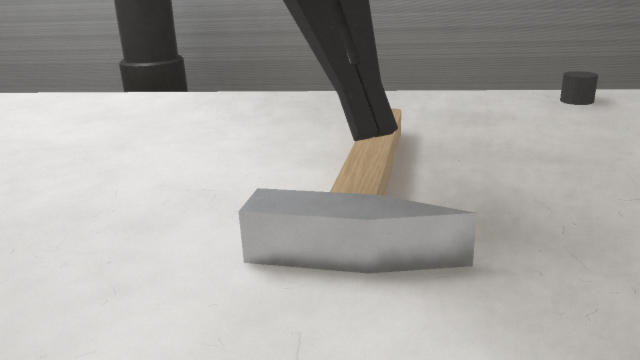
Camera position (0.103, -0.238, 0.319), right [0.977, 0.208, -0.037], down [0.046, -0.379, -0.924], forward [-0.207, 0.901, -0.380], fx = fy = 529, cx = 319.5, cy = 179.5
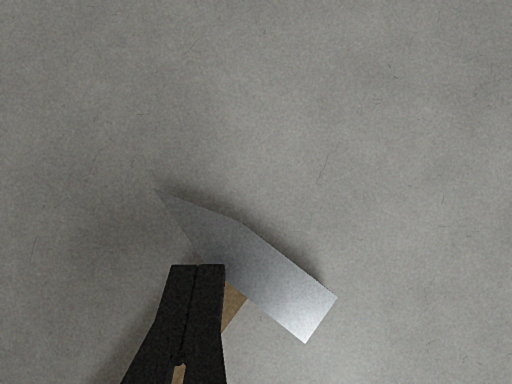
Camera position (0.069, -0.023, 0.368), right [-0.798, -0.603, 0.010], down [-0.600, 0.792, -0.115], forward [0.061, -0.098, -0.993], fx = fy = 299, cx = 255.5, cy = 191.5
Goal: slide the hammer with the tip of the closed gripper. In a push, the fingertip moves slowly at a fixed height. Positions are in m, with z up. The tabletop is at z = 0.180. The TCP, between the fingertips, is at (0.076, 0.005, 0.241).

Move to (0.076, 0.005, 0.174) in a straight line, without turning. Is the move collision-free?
No.
